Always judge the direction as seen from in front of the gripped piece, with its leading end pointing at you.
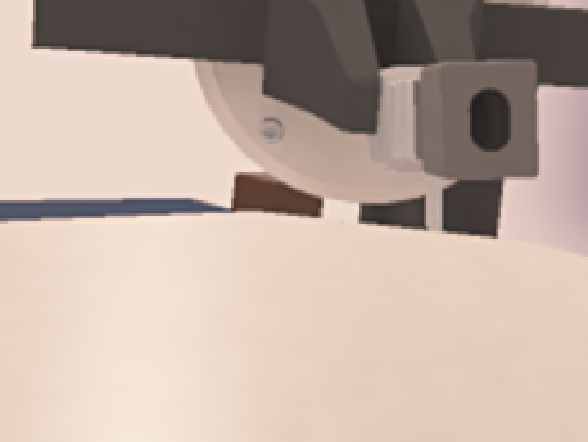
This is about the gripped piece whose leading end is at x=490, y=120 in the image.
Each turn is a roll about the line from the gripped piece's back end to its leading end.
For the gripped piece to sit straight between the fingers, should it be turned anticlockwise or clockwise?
Clockwise

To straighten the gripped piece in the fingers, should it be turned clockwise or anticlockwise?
Clockwise
